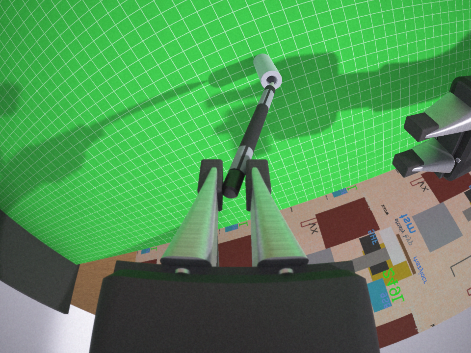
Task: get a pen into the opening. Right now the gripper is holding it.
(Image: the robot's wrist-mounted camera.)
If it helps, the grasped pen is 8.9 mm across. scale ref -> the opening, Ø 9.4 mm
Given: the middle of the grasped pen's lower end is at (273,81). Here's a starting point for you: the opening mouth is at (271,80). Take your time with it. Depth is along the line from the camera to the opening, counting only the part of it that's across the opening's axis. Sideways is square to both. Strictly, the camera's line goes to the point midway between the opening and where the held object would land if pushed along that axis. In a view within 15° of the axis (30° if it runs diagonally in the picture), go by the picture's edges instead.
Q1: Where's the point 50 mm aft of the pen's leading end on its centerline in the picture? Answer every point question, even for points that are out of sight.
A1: (262,108)

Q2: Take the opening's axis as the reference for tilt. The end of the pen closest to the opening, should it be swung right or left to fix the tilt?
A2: It should be swung left.

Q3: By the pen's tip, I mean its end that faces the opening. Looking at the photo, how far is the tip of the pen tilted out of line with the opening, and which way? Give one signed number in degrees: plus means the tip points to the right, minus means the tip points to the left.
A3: 18°

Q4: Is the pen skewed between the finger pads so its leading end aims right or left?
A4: right

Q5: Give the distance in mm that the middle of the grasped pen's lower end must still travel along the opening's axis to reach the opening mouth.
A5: 9.4 mm

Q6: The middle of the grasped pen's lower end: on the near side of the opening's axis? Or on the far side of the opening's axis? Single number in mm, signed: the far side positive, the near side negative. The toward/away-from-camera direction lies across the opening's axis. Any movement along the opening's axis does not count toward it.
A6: -3.2

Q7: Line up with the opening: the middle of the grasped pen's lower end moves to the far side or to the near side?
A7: far side

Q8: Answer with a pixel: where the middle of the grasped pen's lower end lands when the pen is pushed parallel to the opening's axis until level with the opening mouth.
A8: (271,77)
